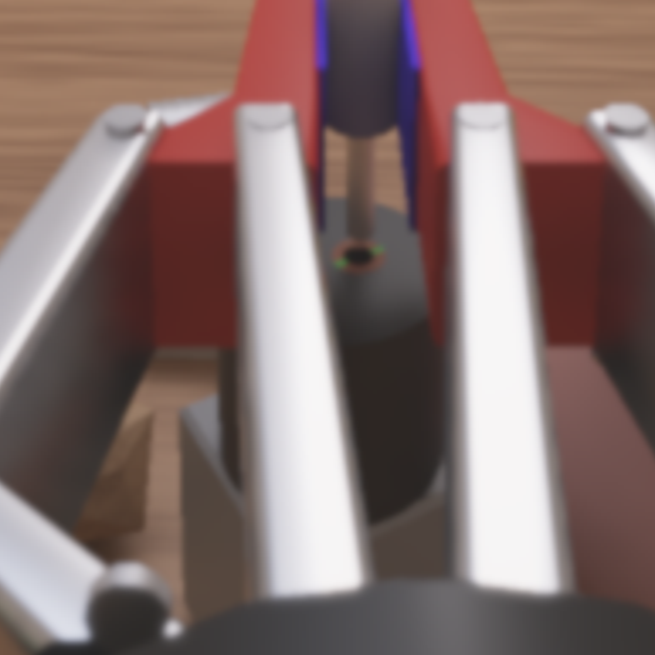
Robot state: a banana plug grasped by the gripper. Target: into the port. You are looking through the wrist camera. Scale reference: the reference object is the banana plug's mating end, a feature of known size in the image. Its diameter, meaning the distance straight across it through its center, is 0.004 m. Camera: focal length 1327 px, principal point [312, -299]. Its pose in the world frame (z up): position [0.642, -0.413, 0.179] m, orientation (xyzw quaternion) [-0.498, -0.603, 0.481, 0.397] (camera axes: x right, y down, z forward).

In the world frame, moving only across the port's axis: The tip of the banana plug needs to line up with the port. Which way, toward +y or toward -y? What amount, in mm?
0 mm
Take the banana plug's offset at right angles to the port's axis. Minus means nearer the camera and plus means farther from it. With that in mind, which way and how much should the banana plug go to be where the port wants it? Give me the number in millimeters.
-2 mm
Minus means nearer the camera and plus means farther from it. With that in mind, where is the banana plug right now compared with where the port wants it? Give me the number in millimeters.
+2 mm
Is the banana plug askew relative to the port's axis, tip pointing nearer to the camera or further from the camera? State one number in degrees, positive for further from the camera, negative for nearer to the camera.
0
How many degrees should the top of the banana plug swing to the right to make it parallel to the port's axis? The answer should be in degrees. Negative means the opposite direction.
0
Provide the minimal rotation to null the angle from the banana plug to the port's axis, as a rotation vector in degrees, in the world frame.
[0, 0, 0]
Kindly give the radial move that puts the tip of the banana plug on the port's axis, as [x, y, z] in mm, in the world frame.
[2.1, 0.2, 0.0]
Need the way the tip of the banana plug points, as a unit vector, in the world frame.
[0.00, 0.00, -1.00]
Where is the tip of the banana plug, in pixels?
[359, 236]
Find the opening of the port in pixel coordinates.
[358, 255]
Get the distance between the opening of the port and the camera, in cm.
19.8 cm
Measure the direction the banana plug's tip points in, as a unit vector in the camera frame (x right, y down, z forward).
[0.00, 0.97, 0.22]
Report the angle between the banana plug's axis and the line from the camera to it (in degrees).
55
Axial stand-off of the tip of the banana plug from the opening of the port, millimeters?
2 mm
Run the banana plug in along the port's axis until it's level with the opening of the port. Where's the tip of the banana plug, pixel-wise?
[359, 246]
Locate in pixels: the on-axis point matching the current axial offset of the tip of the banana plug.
[358, 245]
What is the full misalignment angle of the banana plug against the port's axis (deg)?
0
